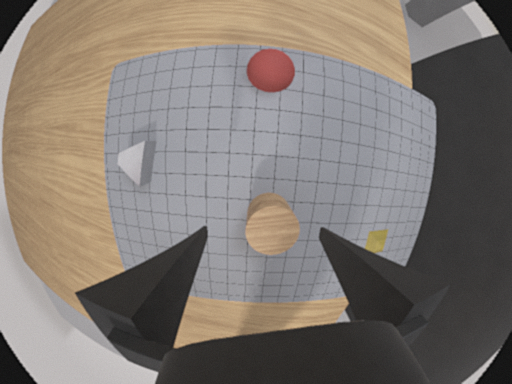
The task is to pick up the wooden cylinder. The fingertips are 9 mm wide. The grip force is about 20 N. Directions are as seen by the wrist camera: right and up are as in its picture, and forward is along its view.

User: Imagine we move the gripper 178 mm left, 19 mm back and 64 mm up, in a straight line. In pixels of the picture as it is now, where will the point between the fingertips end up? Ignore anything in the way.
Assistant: (78, 157)

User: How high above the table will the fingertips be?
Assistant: 90 mm

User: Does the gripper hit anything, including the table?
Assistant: No.

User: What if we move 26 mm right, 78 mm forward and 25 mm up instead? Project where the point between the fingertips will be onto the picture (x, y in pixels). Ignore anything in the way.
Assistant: (283, 196)

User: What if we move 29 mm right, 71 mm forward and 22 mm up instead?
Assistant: (287, 198)

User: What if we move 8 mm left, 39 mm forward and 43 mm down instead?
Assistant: (254, 265)

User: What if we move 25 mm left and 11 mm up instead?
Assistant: (231, 217)
